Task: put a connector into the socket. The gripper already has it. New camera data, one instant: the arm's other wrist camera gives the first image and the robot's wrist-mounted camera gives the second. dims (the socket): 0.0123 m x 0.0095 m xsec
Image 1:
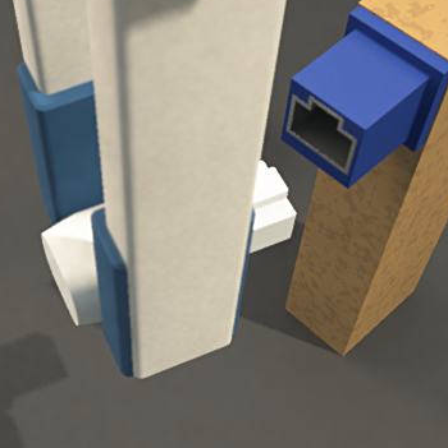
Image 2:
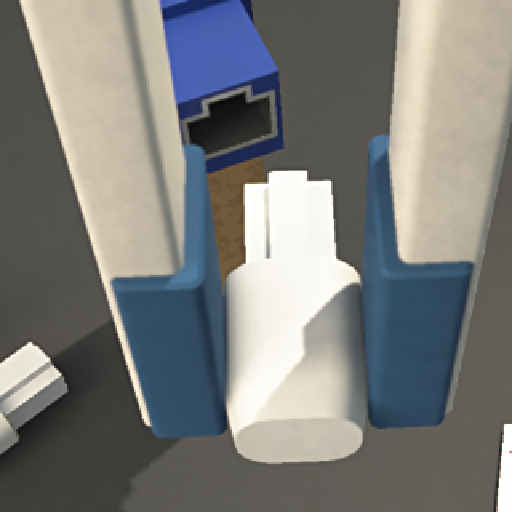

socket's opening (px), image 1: (320, 135)
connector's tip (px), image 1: (277, 198)
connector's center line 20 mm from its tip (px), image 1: (165, 240)
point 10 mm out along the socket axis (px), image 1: (279, 167)
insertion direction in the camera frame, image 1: [0.74, -0.61, 0.29]
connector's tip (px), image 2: (288, 198)
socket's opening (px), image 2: (230, 128)
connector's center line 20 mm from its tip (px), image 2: (293, 318)
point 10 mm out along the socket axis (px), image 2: (255, 177)
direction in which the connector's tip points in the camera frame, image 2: [-0.03, -0.89, 0.46]
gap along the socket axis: 13.6 mm
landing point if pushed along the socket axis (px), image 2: (253, 130)
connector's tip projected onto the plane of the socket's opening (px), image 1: (333, 153)
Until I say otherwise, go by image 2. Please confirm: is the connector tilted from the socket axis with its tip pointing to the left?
no
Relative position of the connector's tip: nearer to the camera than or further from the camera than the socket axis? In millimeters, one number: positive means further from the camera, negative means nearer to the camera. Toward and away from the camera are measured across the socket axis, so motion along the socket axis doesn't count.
2.7
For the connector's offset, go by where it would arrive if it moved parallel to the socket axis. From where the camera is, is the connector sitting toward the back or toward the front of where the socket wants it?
back
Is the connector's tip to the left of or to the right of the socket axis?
right
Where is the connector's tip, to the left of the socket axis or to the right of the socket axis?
right
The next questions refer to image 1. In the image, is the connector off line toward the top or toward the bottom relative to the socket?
Toward the bottom
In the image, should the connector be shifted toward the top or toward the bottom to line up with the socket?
Toward the top
